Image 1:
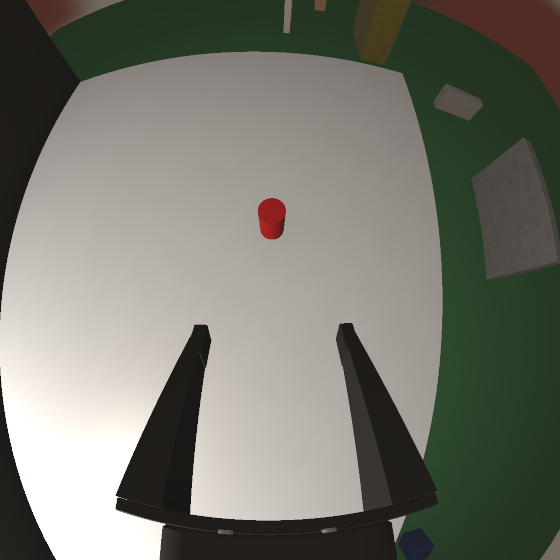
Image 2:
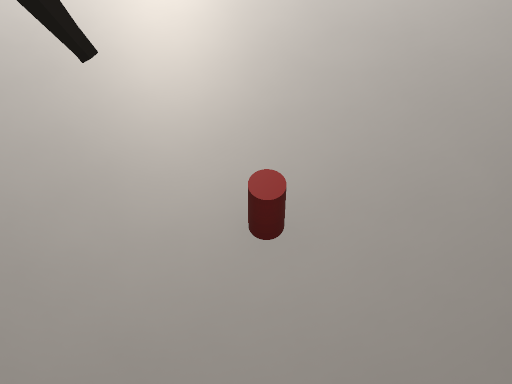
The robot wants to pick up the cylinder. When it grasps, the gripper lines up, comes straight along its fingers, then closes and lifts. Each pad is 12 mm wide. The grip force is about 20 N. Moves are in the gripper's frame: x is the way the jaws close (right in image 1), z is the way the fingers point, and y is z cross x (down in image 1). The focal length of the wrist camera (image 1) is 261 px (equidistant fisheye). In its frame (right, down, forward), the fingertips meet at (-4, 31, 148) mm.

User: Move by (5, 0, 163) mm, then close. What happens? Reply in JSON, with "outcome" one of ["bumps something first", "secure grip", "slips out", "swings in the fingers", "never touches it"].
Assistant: {"outcome": "secure grip"}

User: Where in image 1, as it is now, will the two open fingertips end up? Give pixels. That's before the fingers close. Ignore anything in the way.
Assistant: (242, 219) and (310, 219)

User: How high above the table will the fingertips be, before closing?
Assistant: 33 mm
